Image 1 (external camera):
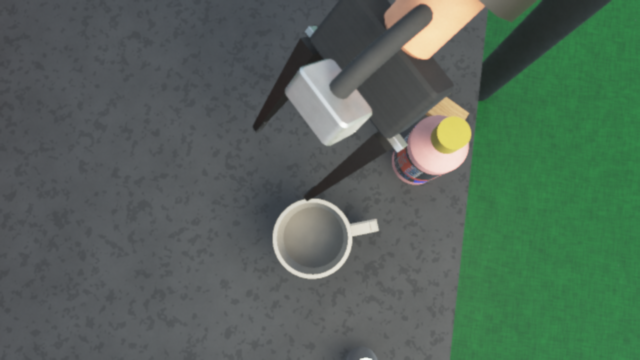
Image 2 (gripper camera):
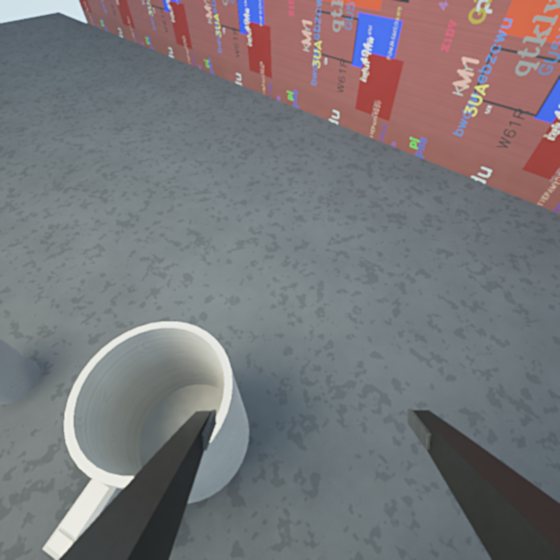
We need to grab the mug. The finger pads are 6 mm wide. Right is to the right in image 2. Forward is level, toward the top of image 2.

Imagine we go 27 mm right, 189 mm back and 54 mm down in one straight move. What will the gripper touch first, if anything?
Nothing
